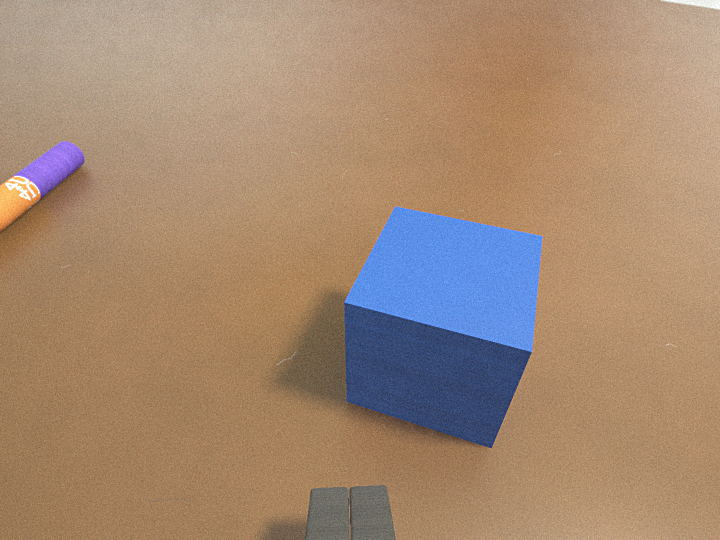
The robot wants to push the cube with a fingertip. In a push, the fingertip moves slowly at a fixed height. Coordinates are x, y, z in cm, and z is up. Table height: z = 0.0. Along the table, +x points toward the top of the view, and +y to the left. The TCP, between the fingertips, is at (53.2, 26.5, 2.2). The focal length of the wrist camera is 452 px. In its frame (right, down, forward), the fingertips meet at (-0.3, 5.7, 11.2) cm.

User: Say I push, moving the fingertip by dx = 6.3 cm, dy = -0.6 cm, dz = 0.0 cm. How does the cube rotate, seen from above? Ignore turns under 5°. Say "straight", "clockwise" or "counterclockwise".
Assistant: clockwise

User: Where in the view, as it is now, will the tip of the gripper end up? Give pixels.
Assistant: (370, 311)

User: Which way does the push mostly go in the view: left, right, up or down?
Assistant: up

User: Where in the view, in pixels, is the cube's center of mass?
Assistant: (441, 321)
